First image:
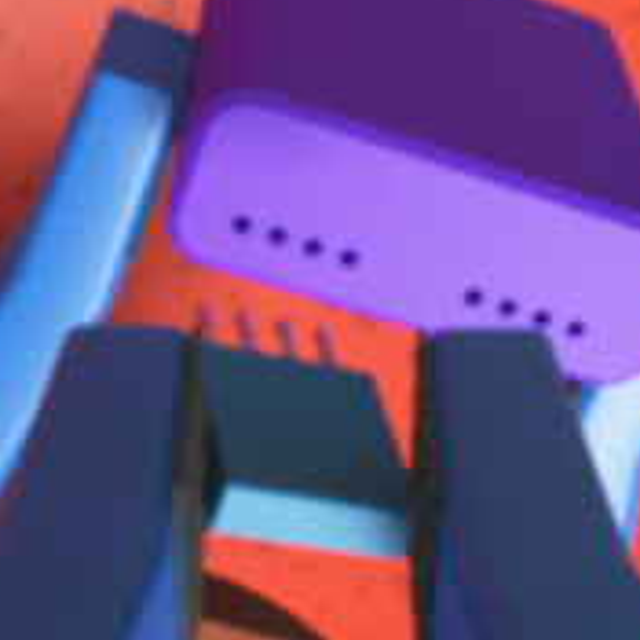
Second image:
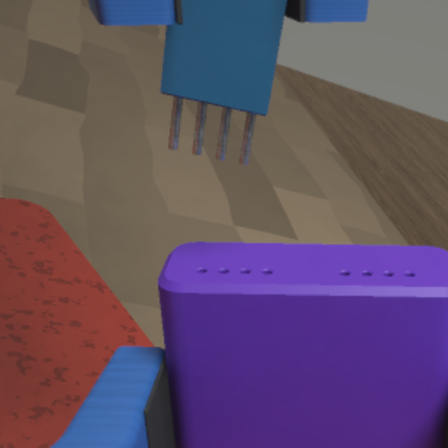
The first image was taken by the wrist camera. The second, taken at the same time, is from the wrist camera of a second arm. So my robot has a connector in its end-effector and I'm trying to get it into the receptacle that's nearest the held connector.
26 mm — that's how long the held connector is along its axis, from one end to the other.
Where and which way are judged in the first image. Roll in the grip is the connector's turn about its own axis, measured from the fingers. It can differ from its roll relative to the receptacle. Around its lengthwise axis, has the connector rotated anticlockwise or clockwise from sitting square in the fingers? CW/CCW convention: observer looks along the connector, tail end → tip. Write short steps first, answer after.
Across its tip, its midline runs from [194, 308] to [326, 333]
Square in the fingers, that would run from [191, 327] to [330, 314]
So it's rolled about 19° clockwise
So: clockwise
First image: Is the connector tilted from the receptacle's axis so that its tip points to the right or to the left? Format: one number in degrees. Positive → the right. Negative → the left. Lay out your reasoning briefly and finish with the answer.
Tip at [261, 321]
20 mm back along its center line: [302, 470]
If it were straight, that would be at [253, 459]
The difference has a component of 49.2 px to the right
At about 13.57 px/mm, that's 49.2 / 13.57 = 3.6 mm
Its tail end leans asin(3.6 / 20) = 10° that way, so its tip points to the left
So: -10
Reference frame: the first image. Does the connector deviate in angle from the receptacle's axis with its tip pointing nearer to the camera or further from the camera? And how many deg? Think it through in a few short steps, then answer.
Tip at [261, 321]
20 mm back along its center line: [302, 470]
If it were straight, that would be at [253, 459]
The difference has a component of 12.2 px further from the camera
At about 11.14 px/mm, that's 12.2 / 11.14 = 1.1 mm
Its tail end leans asin(1.1 / 20) = 3° that way, so its tip points nearer to the camera
So: nearer, 3°
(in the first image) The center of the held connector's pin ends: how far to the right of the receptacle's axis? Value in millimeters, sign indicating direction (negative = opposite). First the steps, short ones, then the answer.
Tip at [261, 321], receptacle at [295, 241]
Gap along the axis ≈ 18.1 mm
Pushed straight in, it lands at [266, 221]
Its miss has a component of 29.3 px to the left
Scale that way ≈ 10.83 px/mm
Offset = 29.3 / 10.83 = 2.7 mm
So: -2.7
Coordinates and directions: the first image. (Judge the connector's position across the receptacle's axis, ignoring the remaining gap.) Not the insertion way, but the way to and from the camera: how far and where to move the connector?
2.0 mm farther from the camera
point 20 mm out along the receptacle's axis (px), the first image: [292, 354]
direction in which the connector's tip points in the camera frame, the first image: [-0.18, -0.55, 0.81]
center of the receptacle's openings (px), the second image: [234, 271]
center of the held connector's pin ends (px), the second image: [208, 156]
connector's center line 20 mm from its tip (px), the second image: [227, 11]
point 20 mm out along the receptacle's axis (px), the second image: [228, 146]
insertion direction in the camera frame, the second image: [-0.03, 0.85, 0.52]
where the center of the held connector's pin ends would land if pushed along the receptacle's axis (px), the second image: [215, 267]
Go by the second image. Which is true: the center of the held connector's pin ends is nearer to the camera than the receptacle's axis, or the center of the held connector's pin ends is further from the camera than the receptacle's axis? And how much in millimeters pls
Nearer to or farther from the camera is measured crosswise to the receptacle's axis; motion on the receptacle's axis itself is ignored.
further, 1.5 mm
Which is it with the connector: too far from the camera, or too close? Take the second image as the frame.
Too far from the camera, 1.5 mm.
